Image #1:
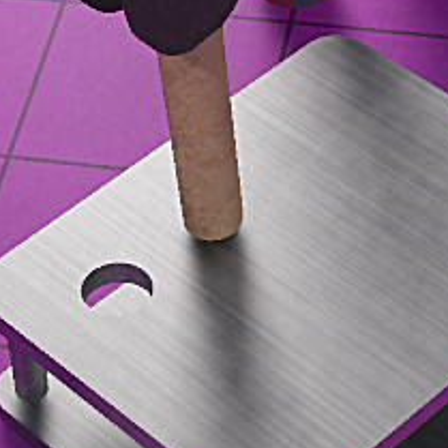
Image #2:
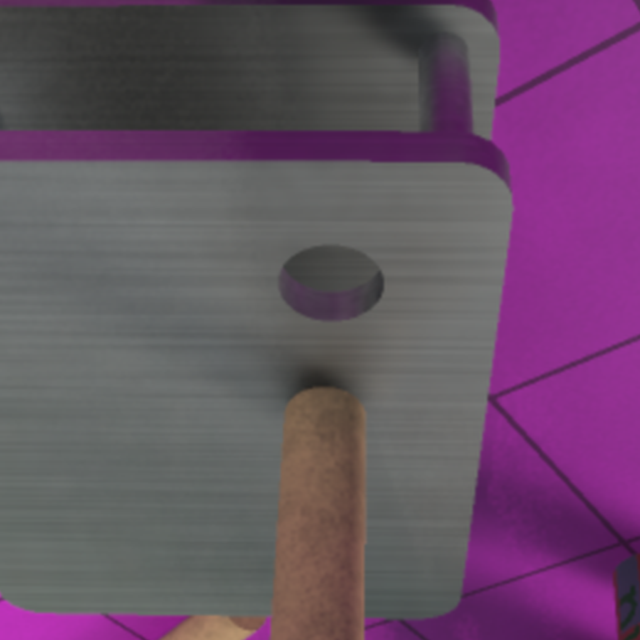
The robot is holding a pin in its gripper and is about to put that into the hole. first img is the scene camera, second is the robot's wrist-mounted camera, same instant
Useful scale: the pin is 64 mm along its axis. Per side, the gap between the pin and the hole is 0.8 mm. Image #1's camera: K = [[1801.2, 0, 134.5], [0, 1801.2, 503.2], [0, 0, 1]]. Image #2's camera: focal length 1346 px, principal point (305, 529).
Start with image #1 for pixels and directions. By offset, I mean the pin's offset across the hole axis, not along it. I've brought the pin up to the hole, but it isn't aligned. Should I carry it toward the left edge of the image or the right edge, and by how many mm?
The left edge, 13.8 mm
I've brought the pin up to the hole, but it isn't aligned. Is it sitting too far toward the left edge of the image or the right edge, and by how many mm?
The right edge, 13.8 mm
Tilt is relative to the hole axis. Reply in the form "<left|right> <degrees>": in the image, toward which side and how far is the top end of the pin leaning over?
left 5
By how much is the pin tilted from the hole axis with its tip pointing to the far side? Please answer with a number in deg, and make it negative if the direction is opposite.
4
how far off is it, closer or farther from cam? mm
farther, 11.5 mm
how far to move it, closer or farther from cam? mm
closer, 11.5 mm
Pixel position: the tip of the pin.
(213, 217)
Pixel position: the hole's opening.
(117, 289)
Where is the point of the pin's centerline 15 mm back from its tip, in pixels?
(203, 142)
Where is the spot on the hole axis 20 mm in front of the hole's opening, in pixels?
(108, 181)
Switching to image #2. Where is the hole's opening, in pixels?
(330, 284)
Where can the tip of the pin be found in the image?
(325, 416)
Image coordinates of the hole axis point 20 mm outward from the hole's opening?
(326, 452)
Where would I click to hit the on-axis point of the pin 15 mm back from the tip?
(321, 525)
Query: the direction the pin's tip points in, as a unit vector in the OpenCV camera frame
[0.03, -0.76, 0.65]
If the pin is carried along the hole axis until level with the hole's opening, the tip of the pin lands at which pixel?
(325, 406)
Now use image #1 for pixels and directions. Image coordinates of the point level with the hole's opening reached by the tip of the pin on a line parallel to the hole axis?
(213, 224)
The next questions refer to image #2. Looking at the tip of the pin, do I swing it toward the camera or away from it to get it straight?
Toward
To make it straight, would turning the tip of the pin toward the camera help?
Yes
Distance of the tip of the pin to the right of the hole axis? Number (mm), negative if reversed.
-0.2
